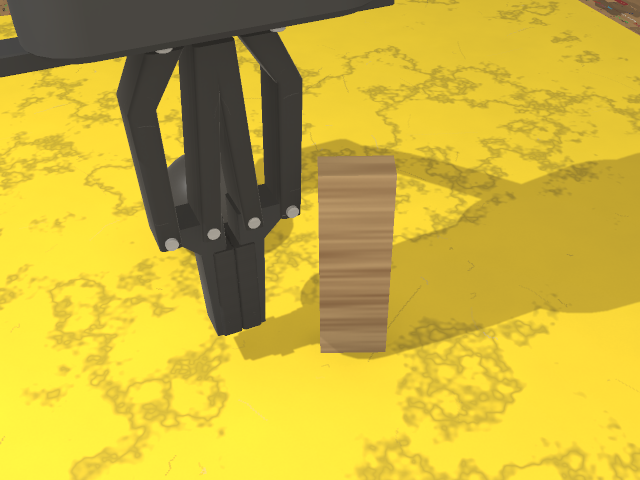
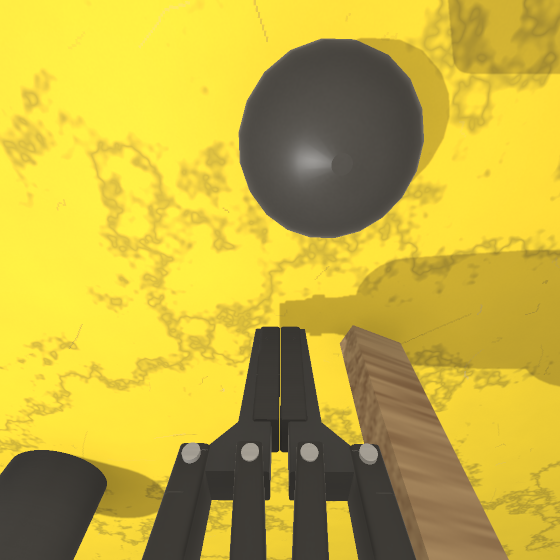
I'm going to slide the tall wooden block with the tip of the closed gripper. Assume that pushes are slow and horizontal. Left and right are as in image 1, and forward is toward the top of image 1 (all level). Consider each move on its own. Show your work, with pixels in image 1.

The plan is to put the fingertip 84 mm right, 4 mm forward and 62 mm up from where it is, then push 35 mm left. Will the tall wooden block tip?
Center of mass: [354, 261]
Path: [456, 184] to [359, 185]
The push is 80 mm up, and the edge of the base is 14 mm past the center of mass.
Tipping takes table friction over about 0.2, and most tables have more.
Answer: Yes.

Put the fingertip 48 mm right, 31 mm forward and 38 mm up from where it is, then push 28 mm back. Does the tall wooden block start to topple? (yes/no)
Center of mass: [354, 261]
Path: [352, 197] to [355, 240]
The push is 56 mm up, and the edge of the base is 6 mm past the center of mass.
Tipping takes table friction over about 0.1, and most tables have more.
Answer: yes
